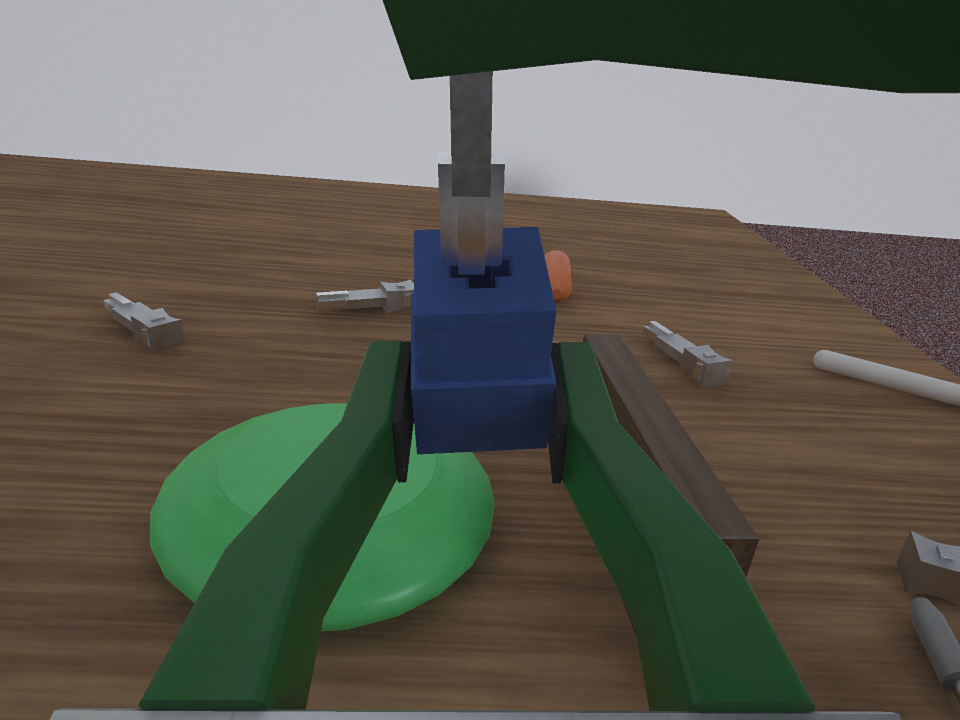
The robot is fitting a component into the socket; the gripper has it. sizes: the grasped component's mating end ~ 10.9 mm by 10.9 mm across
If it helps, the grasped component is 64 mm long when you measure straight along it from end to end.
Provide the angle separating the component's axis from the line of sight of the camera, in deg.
58°

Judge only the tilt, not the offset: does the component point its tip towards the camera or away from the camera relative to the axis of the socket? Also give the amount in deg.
towards, 6°

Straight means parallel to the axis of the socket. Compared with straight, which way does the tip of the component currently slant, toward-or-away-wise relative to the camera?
Toward the camera

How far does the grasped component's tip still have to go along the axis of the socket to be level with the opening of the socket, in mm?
2.8 mm

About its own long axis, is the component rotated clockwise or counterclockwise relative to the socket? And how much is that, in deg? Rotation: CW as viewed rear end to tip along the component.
clockwise, 4°

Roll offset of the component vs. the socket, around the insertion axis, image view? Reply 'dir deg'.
cw 4

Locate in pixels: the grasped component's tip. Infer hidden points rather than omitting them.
[471, 259]

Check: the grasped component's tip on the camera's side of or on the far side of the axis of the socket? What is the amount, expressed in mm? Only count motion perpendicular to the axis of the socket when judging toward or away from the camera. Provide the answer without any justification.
camera's side, 1.4 mm

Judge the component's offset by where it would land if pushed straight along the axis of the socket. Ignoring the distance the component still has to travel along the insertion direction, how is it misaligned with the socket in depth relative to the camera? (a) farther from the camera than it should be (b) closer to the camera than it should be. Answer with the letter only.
b

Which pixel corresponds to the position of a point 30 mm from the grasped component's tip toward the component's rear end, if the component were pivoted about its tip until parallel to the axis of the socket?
[472, 101]

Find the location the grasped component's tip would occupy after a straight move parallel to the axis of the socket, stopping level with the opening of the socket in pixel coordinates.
[471, 271]

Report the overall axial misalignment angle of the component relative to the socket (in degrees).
6°
